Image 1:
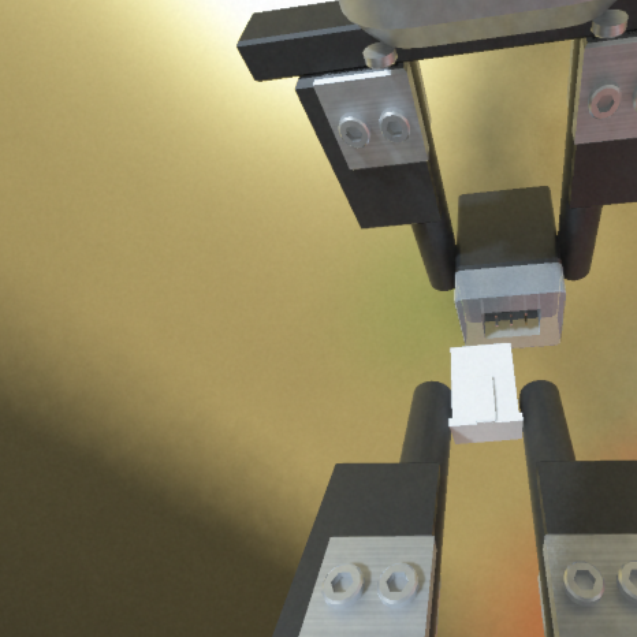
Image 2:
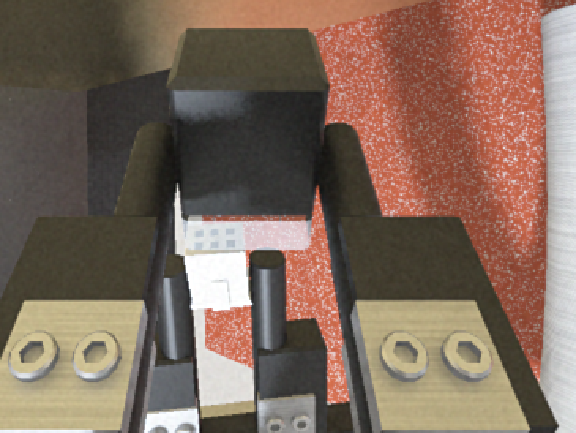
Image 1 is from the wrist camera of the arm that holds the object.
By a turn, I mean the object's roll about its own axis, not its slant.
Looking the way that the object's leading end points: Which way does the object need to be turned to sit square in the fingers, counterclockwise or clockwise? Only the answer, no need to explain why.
Clockwise

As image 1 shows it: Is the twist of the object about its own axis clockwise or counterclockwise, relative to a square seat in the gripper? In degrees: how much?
Counterclockwise, 3.3°

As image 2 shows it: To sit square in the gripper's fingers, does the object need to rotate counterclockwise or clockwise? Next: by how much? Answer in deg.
Counterclockwise, 3.3°
